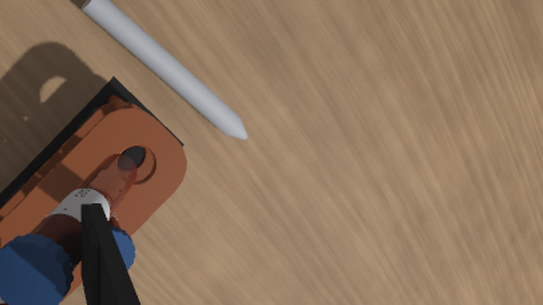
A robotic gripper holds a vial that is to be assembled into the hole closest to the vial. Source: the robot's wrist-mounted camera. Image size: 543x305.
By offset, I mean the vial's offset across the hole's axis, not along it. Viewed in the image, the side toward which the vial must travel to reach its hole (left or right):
Right

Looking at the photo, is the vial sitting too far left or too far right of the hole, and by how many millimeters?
Too far left, 10.3 mm

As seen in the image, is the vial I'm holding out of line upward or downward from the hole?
upward

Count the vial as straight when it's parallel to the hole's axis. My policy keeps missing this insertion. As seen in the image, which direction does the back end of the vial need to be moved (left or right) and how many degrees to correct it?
Right, 20 degrees
